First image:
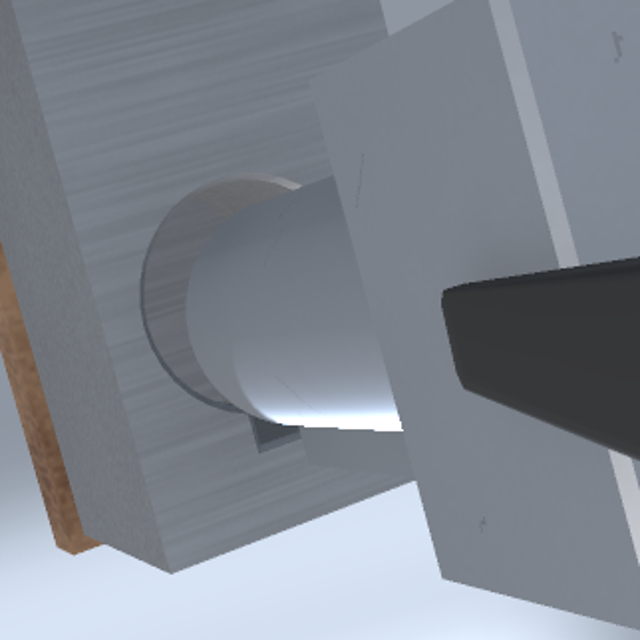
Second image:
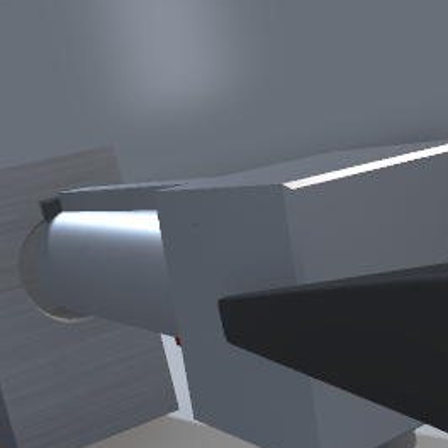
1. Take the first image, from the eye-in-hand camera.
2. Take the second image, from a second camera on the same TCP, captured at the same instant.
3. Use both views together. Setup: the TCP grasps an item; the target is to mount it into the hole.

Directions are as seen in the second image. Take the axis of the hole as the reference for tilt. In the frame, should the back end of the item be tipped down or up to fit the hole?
up
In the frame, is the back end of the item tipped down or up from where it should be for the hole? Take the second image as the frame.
down
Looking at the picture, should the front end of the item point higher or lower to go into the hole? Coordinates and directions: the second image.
lower
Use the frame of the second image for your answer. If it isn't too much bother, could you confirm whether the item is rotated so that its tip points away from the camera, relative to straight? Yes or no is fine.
No
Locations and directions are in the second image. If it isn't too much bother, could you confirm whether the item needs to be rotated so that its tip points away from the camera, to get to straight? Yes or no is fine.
Yes
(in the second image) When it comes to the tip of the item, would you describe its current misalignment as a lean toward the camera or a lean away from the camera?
Toward
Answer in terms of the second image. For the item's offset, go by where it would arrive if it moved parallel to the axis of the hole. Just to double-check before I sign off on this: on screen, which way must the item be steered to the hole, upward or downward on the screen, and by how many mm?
Downward, 2.5 mm
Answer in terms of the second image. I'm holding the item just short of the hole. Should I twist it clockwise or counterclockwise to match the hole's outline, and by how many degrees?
Counterclockwise, 2 degrees.
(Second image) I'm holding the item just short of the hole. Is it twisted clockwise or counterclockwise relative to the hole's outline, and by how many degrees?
Clockwise, 2 degrees.
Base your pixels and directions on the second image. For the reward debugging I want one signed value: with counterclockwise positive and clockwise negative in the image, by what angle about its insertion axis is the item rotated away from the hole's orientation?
-2°
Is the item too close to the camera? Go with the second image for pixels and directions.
Yes.
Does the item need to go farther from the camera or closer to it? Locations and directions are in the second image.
Farther from the camera, by 0.9 mm.
